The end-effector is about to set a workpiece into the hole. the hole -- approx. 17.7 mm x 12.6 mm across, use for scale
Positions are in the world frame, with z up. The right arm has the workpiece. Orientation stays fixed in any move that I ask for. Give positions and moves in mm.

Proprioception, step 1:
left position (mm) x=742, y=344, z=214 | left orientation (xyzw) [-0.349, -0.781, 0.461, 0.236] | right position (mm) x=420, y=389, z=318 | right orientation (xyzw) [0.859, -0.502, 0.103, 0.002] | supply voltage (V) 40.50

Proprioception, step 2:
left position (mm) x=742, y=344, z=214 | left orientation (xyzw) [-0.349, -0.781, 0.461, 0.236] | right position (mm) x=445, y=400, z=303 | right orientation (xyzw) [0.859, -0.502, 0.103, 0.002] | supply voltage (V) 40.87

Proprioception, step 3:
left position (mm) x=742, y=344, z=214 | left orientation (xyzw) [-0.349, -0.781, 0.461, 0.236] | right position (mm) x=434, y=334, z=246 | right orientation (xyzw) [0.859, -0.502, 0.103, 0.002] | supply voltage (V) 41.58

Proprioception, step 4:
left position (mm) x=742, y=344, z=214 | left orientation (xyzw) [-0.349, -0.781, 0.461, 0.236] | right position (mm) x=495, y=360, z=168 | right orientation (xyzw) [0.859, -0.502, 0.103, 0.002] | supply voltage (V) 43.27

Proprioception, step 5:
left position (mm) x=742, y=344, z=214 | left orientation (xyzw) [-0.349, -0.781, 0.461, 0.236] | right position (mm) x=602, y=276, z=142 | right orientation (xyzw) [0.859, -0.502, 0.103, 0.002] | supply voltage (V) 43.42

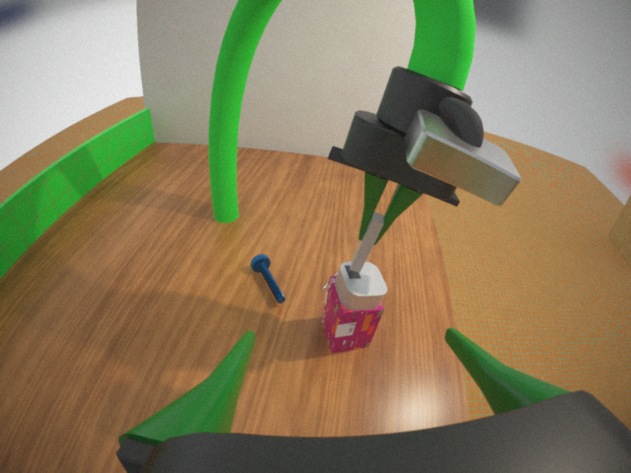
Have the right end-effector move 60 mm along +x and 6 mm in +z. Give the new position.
x=662, y=276, z=148
